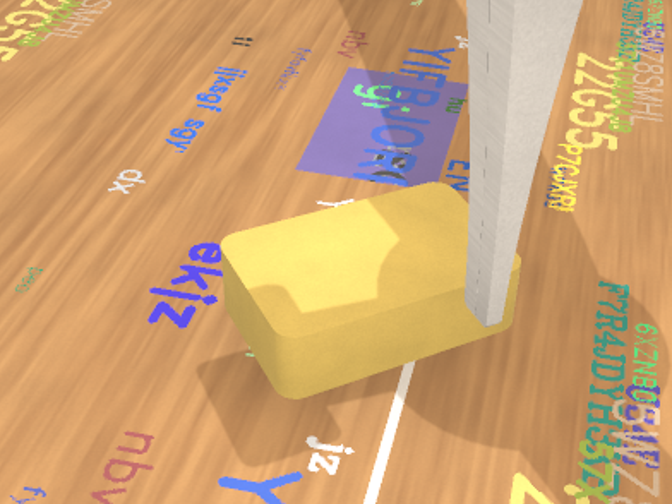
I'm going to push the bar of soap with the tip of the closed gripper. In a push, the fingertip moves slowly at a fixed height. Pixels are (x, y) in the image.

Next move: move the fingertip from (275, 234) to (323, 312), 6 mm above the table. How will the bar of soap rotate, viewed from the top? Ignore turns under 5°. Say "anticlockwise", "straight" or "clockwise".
anticlockwise
